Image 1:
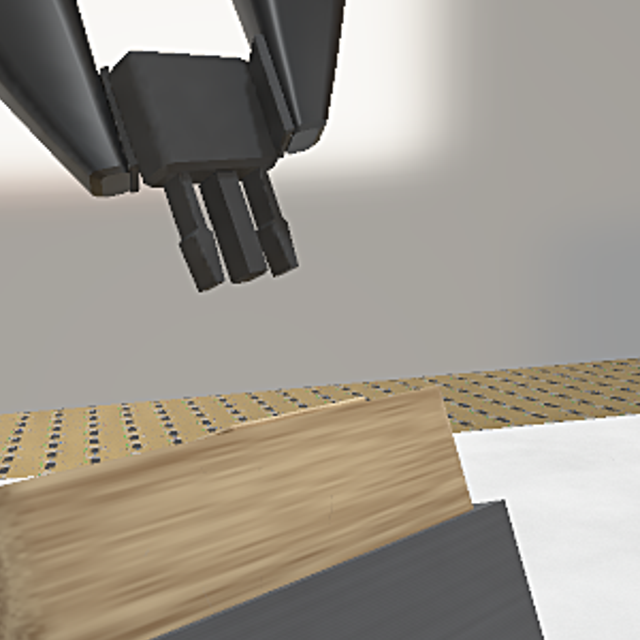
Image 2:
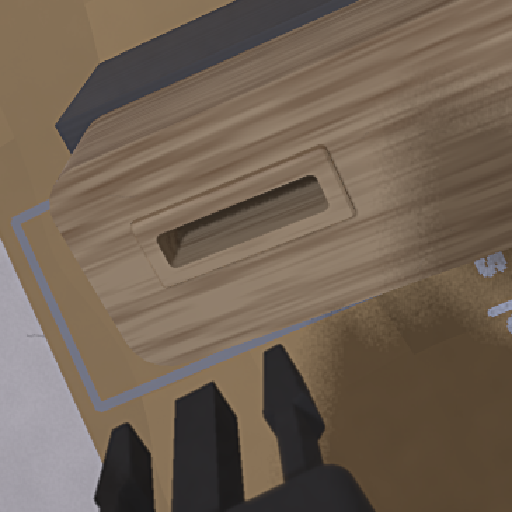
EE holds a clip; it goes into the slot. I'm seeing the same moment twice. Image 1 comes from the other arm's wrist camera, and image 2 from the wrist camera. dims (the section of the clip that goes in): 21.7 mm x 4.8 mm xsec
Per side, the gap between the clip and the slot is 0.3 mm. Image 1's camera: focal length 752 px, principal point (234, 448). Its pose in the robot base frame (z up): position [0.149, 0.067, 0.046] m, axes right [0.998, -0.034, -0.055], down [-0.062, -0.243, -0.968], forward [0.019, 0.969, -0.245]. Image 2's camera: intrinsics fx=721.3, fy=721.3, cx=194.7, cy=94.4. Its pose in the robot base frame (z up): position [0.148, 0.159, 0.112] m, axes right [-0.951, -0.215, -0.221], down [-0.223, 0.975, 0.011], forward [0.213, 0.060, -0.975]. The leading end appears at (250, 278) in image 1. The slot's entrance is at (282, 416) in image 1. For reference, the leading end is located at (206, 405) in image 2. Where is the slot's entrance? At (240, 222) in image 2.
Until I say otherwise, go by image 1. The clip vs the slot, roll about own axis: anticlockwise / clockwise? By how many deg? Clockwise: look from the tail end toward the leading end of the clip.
Anticlockwise, 4°
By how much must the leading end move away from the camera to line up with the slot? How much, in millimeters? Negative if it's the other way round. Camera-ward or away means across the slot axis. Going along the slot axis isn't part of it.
-7.9
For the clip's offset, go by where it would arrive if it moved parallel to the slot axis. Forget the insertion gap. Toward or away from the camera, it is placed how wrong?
Too far away from the camera
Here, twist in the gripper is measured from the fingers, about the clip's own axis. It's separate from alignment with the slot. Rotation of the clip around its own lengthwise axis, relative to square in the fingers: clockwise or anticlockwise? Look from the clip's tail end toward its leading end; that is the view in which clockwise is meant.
Anticlockwise
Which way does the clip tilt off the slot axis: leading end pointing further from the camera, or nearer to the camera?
Further
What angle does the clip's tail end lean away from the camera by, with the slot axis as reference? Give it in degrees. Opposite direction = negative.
-6
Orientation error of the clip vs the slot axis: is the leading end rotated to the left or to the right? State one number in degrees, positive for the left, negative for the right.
-3
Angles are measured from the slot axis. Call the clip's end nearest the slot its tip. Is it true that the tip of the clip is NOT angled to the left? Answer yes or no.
yes
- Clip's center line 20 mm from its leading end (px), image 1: (211, 160)
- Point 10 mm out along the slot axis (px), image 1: (264, 353)
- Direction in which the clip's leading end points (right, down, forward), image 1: [0.32, 0.94, 0.07]
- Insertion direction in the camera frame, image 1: [0.26, 0.96, -0.03]
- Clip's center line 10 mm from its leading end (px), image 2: (208, 482)
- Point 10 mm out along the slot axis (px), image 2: (239, 266)
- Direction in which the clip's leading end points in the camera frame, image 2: [0.00, -0.24, 0.97]
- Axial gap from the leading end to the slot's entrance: 23.7 mm
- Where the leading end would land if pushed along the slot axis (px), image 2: (217, 272)
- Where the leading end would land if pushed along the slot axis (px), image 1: (288, 417)
